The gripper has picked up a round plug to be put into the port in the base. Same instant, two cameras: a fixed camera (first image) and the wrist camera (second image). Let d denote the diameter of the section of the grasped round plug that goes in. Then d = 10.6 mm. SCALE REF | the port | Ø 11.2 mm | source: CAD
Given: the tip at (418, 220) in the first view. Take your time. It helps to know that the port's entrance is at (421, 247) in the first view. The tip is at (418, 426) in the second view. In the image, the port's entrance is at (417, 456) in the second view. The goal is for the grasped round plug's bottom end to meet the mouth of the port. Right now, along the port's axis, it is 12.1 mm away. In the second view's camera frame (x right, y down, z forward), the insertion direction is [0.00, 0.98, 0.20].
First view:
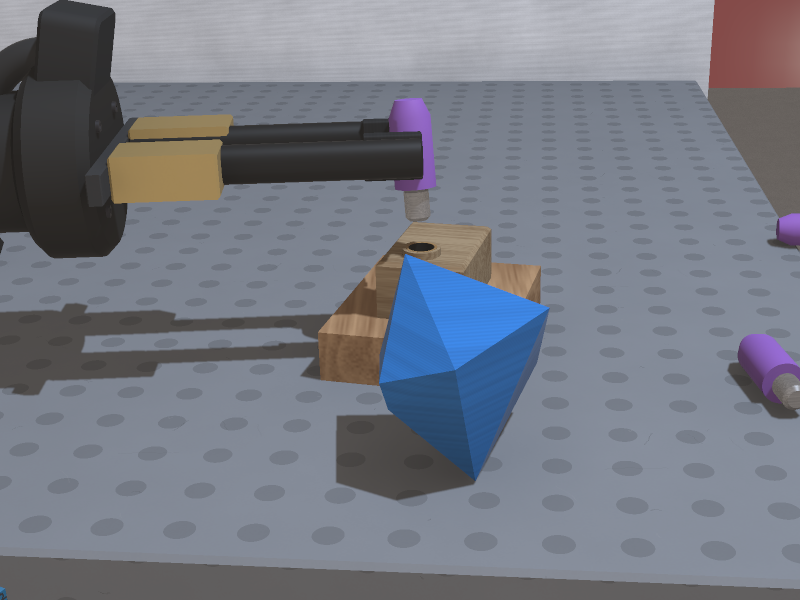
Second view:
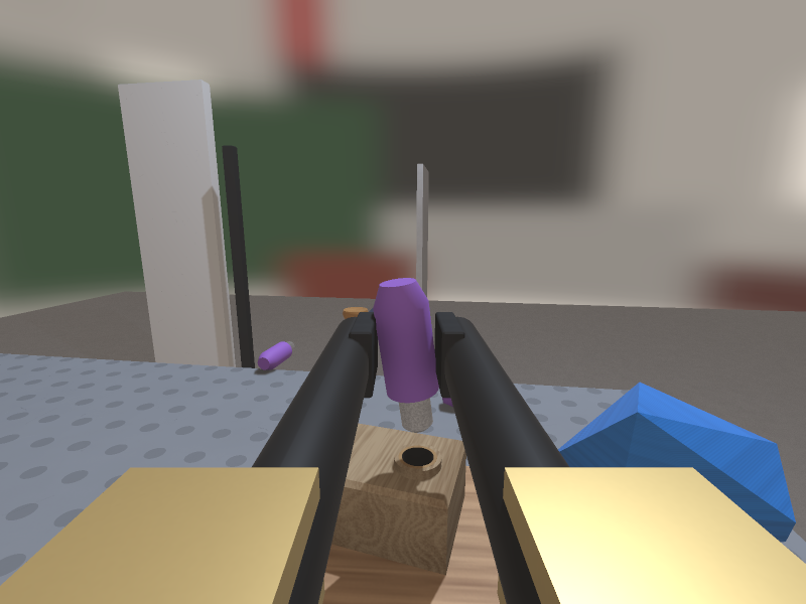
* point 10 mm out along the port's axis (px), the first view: (421, 224)
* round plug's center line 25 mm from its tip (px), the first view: (413, 160)
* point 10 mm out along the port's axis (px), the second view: (418, 430)
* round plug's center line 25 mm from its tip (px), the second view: (408, 358)
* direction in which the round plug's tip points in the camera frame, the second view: [0.13, 0.96, 0.26]
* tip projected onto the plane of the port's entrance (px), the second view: (417, 458)
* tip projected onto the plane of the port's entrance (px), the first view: (419, 247)
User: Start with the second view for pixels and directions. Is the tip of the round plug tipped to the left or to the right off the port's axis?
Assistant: right
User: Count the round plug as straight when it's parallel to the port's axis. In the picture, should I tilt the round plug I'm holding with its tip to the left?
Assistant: Yes
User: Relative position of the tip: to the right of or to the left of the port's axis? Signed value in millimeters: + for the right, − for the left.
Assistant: 0
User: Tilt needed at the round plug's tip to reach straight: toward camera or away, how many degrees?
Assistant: Toward, 4°
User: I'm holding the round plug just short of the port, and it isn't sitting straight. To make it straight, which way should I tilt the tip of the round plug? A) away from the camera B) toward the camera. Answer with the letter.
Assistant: B
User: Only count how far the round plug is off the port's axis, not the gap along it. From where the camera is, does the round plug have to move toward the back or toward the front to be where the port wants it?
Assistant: back
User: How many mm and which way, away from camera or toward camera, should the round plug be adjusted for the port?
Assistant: 1 mm away from the camera.
